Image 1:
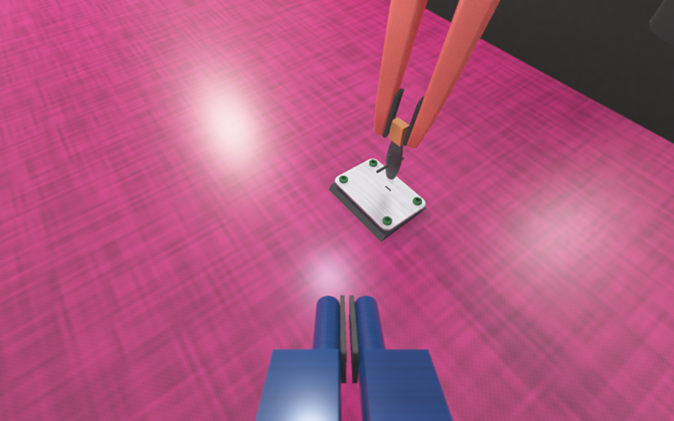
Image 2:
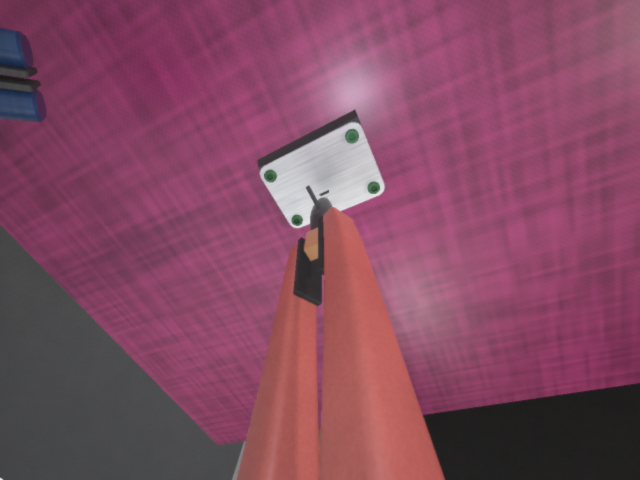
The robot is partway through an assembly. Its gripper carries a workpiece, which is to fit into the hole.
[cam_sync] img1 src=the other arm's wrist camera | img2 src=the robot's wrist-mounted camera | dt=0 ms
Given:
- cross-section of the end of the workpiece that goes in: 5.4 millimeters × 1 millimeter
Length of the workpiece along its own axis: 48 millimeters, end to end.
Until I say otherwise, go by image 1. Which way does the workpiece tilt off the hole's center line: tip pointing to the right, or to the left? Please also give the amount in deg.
Right, 2°
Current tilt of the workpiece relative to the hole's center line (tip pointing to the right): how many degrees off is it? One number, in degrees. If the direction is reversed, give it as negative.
2
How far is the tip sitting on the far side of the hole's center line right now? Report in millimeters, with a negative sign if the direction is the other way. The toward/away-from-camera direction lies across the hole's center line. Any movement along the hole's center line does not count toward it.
-0.1
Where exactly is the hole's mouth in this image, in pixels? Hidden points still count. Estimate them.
[388, 188]
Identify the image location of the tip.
[389, 181]
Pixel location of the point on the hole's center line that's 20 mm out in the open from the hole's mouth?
[393, 167]
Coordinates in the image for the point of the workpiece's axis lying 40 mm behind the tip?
[398, 133]
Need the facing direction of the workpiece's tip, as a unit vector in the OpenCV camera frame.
[-0.01, 0.63, 0.78]
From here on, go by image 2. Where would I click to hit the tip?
[323, 198]
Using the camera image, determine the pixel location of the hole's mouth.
[324, 193]
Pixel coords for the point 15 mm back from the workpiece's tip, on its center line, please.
[322, 211]
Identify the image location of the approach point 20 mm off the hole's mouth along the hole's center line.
[322, 210]
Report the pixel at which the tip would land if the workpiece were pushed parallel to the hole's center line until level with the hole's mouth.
[324, 193]
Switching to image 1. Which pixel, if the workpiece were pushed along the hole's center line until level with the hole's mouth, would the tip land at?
[388, 188]
